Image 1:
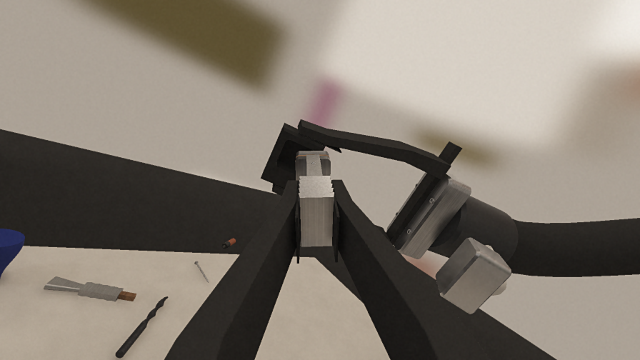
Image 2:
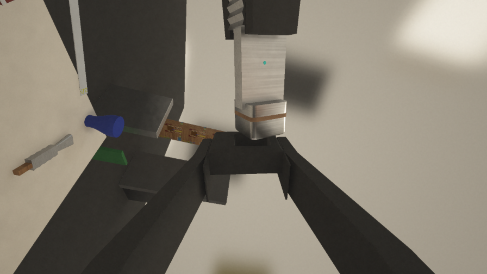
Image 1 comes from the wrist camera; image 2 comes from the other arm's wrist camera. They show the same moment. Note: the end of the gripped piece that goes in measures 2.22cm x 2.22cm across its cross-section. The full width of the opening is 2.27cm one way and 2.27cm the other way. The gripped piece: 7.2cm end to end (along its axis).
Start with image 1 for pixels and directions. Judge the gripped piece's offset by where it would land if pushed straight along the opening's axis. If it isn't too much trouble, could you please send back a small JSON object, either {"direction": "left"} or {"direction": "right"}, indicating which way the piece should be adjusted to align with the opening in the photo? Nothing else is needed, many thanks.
{"direction": "left"}
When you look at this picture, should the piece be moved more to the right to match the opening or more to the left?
left
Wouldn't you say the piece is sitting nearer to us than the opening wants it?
No
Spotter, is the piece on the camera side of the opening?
No
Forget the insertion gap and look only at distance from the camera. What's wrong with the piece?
Too far from the camera.
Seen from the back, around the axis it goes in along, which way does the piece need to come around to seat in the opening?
Clockwise
